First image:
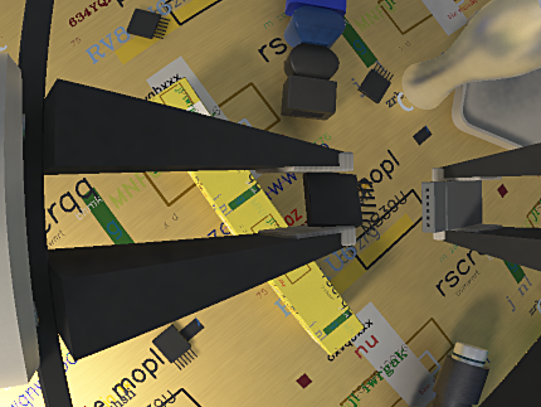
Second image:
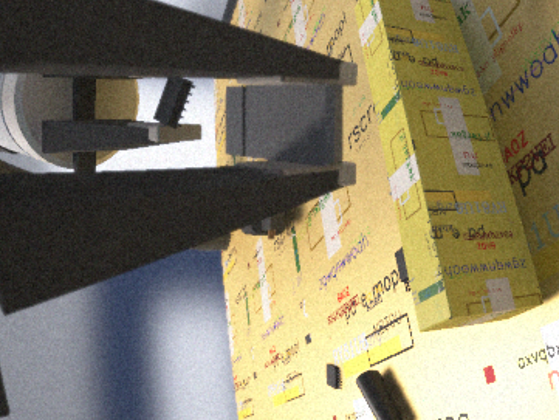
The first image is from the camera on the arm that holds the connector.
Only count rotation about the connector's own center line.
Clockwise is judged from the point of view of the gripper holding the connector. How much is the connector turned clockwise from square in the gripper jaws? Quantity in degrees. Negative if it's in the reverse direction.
-19

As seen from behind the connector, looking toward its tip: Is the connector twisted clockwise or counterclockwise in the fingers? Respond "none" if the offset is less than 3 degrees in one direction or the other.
counterclockwise
